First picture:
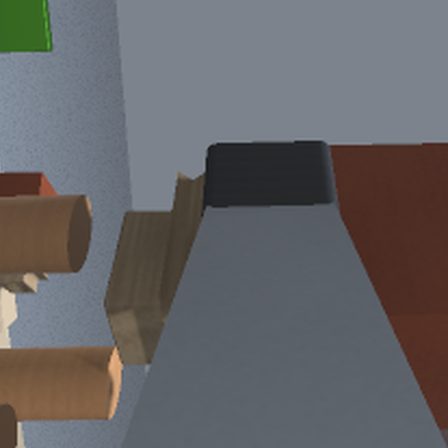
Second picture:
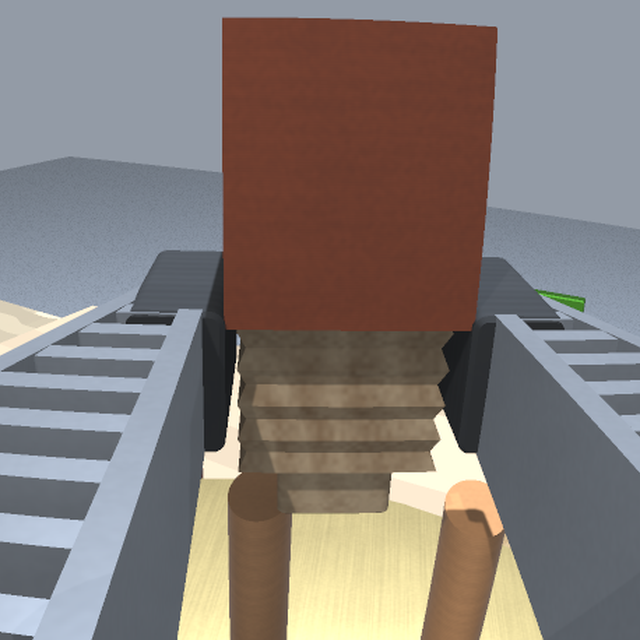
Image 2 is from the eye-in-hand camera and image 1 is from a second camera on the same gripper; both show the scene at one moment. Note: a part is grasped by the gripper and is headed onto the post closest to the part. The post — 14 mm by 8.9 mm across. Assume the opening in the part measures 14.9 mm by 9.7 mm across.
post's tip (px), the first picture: (80, 232)
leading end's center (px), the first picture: (123, 286)
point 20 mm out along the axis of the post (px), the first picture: (225, 229)
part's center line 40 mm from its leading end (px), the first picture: (399, 282)
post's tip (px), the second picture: (260, 491)
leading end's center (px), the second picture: (329, 472)
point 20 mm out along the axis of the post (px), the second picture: (262, 361)
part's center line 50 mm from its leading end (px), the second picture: (344, 85)
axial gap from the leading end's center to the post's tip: 4.7 mm
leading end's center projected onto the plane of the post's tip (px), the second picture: (327, 500)
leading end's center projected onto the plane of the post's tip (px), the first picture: (91, 287)
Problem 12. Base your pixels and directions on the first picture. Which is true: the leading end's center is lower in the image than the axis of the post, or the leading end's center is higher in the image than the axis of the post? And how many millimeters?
lower, 7.8 mm
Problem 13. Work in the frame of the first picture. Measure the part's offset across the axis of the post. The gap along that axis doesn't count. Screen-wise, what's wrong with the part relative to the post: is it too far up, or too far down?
It's too far down on the screen.
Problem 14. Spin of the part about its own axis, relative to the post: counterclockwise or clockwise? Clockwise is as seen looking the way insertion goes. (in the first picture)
counterclockwise
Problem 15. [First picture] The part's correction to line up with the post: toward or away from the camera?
Toward
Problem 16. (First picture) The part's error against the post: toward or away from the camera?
Away
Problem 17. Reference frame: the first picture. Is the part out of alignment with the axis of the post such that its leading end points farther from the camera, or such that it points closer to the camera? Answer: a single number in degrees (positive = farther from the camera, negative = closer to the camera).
1
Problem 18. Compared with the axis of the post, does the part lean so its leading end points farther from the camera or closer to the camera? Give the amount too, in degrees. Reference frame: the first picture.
farther, 1°
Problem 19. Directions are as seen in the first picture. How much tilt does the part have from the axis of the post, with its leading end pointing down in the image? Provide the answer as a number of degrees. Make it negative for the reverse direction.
0
